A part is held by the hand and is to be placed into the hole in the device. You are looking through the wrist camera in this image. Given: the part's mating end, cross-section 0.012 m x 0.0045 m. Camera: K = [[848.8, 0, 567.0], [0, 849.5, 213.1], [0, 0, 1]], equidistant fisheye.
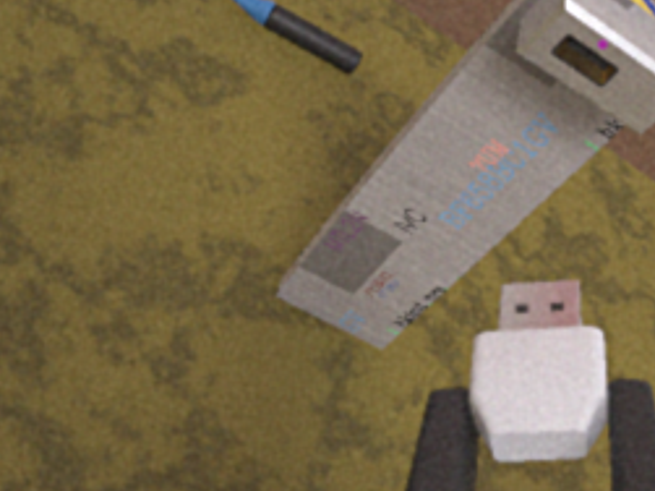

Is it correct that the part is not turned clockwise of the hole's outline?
Yes

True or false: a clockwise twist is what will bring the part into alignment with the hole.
True

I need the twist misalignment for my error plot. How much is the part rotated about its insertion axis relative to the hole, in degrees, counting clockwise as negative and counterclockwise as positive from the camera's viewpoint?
43°

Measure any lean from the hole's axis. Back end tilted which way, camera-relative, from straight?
Toward the camera.

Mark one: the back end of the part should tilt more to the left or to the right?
left

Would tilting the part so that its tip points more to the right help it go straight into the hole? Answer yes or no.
yes

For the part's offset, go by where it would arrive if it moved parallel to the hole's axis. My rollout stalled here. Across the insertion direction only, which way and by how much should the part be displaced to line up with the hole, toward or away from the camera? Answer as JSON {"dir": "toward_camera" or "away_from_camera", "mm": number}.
{"dir": "toward_camera", "mm": 6.3}

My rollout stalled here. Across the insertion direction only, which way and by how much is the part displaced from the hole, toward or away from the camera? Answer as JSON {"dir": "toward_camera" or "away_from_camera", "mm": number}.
{"dir": "away_from_camera", "mm": 6.3}

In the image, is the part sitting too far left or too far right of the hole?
Left
